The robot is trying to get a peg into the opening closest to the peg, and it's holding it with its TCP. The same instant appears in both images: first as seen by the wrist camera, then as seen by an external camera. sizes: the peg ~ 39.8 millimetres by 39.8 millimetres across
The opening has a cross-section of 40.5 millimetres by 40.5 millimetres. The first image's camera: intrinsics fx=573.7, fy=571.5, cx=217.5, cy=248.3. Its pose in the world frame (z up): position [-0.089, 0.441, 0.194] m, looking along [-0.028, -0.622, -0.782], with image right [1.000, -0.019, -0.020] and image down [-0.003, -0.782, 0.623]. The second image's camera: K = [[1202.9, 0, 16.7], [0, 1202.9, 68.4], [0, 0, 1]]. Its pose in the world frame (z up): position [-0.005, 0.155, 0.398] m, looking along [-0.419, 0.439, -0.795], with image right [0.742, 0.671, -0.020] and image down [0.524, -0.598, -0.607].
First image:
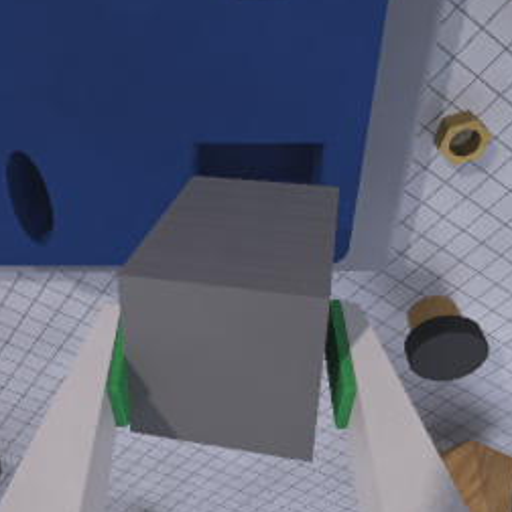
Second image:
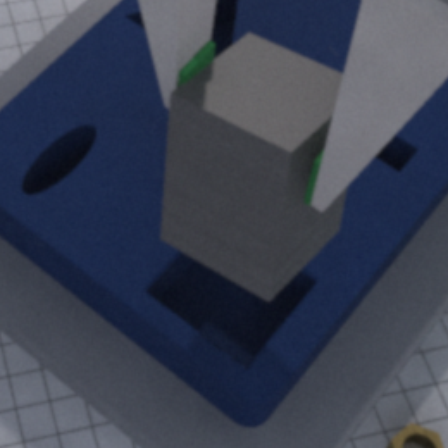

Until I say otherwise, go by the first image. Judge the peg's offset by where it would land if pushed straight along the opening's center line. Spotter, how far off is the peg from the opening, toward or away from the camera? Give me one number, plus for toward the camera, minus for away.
+3 mm
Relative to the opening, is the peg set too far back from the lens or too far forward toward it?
Too far forward toward the lens, 3 mm.
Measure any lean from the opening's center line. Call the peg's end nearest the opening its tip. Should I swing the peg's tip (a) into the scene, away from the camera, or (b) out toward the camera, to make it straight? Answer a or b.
b
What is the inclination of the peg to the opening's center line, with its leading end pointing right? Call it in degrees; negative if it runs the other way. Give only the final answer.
10
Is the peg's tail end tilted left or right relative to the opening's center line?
left
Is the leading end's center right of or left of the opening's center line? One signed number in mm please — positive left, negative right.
0
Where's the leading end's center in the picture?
(261, 246)
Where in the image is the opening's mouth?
(257, 200)
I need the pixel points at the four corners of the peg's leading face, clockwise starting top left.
(193, 175), (339, 187), (325, 313), (194, 298)
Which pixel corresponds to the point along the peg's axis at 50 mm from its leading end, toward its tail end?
(226, 349)
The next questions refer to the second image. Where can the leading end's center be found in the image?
(249, 235)
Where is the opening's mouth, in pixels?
(231, 285)
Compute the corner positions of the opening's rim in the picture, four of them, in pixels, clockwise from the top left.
(218, 210), (317, 280), (246, 366), (145, 290)
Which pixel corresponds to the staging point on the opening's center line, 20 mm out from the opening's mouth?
(239, 256)
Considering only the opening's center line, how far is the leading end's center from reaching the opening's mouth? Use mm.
29 mm
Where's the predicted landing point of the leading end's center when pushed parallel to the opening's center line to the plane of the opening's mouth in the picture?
(238, 278)
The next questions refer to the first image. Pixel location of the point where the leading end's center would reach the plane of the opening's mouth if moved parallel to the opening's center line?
(258, 191)
